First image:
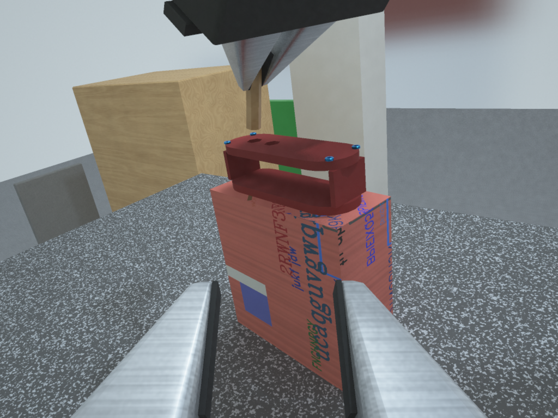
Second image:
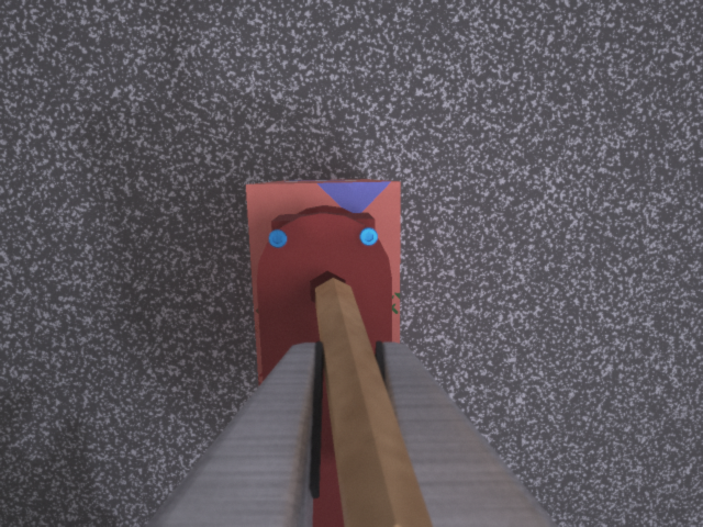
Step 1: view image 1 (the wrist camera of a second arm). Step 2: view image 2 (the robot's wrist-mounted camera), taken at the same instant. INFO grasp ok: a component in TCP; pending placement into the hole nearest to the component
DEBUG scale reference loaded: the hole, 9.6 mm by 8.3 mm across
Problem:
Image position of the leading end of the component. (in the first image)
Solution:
[253, 128]
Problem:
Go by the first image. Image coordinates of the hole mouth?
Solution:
[254, 140]
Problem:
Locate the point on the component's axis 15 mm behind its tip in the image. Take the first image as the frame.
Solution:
[253, 103]
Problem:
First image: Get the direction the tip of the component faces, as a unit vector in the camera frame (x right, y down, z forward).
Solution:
[-0.03, 0.90, 0.44]
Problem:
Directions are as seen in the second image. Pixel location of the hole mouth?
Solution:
[328, 290]
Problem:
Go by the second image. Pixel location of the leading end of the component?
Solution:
[333, 296]
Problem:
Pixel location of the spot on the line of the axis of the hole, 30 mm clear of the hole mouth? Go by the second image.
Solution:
[327, 335]
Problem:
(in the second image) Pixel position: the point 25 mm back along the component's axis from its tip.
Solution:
[347, 356]
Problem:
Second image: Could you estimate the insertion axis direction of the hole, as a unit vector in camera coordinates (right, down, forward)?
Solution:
[-0.05, -0.20, 0.98]
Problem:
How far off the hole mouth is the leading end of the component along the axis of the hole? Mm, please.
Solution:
7.2 mm
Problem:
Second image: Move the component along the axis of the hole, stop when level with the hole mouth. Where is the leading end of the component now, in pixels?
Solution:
[333, 288]
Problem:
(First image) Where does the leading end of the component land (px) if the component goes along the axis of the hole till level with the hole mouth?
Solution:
[255, 140]
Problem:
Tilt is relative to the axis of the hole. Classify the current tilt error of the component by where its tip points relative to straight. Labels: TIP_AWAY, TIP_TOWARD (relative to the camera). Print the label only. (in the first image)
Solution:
TIP_AWAY
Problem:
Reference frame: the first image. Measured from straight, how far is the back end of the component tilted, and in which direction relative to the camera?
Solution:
3°, toward the camera
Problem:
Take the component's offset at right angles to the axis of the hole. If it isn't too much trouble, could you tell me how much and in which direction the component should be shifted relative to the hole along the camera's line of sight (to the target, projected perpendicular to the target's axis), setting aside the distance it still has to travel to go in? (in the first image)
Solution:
1.1 mm toward the camera
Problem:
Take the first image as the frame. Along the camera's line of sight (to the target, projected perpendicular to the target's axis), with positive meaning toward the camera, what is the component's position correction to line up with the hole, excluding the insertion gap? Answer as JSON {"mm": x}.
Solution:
{"mm": 1.1}
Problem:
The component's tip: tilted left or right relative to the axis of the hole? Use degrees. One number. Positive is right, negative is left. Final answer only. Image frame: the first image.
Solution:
-9
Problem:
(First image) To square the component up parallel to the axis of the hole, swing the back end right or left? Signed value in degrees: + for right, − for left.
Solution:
-9
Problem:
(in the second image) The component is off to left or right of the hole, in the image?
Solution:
Right
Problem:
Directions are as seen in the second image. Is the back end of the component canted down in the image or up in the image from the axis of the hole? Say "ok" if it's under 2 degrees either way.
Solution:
down
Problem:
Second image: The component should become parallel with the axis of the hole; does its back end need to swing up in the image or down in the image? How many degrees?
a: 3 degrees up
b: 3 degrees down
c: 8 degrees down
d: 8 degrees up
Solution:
d
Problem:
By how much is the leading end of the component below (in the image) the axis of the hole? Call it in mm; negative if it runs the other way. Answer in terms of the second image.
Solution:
-0.5
